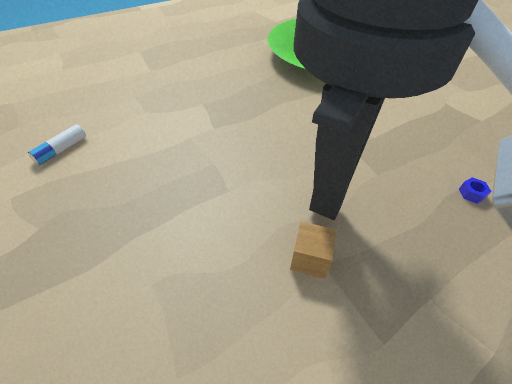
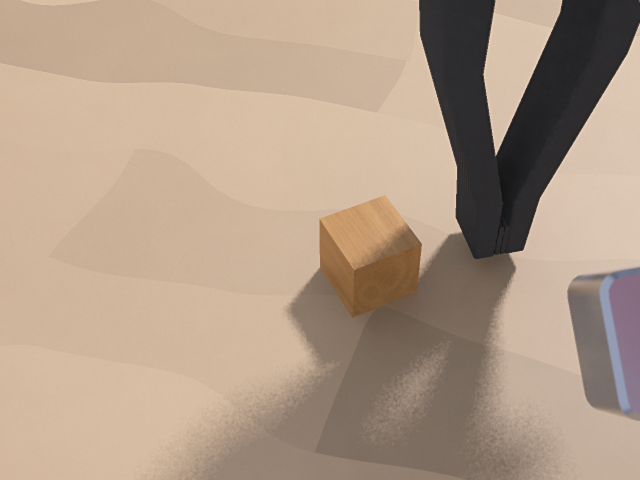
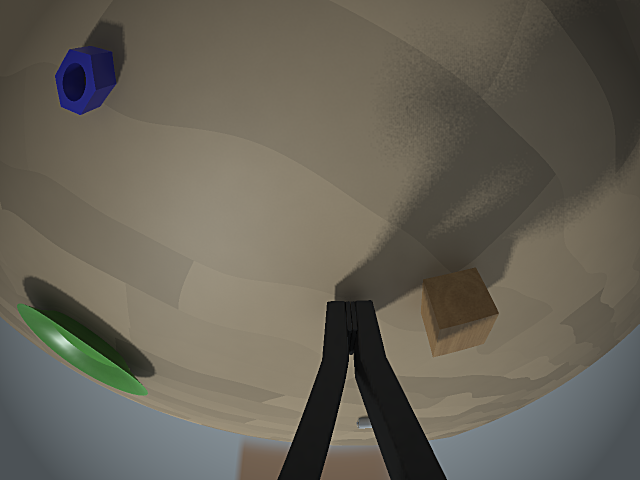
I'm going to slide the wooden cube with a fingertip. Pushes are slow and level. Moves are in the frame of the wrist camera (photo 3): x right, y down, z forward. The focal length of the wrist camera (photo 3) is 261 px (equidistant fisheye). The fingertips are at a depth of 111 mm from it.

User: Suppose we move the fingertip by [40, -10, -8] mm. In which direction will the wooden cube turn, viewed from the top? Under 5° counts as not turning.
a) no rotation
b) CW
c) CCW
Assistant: b

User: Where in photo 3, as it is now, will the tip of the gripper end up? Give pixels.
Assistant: [441, 295]
